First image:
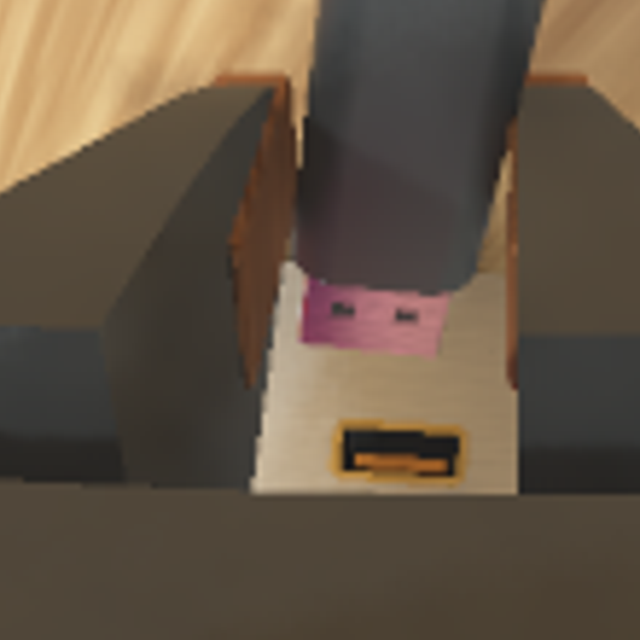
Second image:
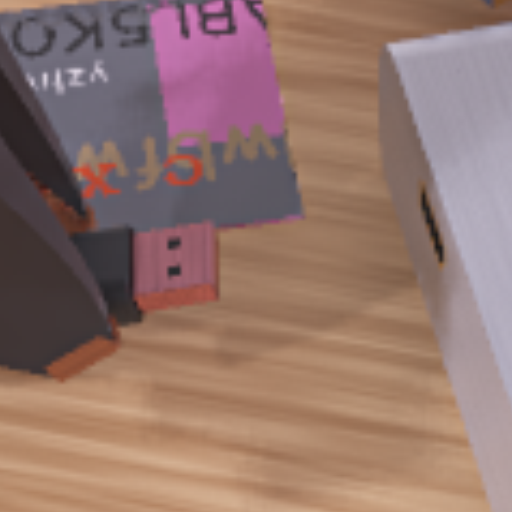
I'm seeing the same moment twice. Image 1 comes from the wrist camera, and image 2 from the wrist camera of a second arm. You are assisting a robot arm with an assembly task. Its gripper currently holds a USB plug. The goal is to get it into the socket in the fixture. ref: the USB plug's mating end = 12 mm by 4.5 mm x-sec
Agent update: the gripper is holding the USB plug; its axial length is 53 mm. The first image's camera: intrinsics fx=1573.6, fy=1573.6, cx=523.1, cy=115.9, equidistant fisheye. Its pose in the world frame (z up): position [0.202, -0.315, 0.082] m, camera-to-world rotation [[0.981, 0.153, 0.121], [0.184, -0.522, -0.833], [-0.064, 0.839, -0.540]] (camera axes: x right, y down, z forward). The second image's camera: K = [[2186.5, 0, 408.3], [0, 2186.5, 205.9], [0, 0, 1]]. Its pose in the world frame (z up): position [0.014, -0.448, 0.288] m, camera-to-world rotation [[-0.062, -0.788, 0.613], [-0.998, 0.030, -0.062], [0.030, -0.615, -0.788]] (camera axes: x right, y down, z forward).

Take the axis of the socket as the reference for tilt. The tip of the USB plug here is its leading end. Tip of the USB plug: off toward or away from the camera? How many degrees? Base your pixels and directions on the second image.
Toward, 15°

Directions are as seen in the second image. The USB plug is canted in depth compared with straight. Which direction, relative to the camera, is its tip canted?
Toward the camera

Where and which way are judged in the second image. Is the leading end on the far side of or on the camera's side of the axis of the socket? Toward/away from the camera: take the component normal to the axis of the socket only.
camera's side

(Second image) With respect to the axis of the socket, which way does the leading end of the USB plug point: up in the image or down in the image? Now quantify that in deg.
1° down
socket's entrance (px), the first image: (399, 452)
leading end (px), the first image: (368, 331)
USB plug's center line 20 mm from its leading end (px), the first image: (395, 181)
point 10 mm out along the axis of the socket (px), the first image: (391, 417)
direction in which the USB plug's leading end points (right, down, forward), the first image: [-0.18, 0.68, 0.71]
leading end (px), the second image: (215, 260)
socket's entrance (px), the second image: (432, 225)
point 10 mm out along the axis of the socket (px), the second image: (368, 237)
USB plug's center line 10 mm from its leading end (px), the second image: (150, 271)
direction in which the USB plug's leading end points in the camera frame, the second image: [0.98, -0.16, -0.09]
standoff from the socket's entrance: 33 mm
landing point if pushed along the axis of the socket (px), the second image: (432, 219)
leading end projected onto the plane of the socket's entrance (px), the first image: (398, 464)
